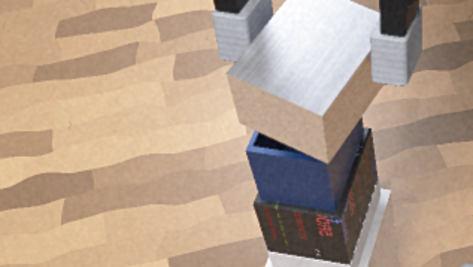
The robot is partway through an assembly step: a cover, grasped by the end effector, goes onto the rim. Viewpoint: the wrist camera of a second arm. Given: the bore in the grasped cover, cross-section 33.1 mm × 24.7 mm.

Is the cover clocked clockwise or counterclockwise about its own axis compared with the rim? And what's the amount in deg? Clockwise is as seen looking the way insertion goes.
15.0 degrees clockwise

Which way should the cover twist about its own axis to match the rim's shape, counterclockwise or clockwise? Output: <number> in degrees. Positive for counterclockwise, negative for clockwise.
15.0

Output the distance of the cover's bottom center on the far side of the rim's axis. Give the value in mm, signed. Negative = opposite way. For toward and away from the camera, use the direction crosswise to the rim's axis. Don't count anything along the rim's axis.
-3.3

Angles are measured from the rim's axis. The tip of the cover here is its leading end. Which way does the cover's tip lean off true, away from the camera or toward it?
Away

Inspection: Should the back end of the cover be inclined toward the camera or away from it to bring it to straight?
The back end should be inclined 5.7° away from the camera.

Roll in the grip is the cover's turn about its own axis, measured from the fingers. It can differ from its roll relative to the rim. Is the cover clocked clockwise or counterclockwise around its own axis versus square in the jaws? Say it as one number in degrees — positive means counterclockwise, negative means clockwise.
-14.5
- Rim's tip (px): [302, 114]
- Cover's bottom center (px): [318, 96]
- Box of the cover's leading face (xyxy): [239, 34, 394, 164]
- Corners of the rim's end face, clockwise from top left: [281, 69], [356, 80], [326, 163], [245, 150]

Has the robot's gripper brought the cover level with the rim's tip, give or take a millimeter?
No
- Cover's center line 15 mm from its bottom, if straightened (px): [311, 59]
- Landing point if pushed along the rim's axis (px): [323, 119]
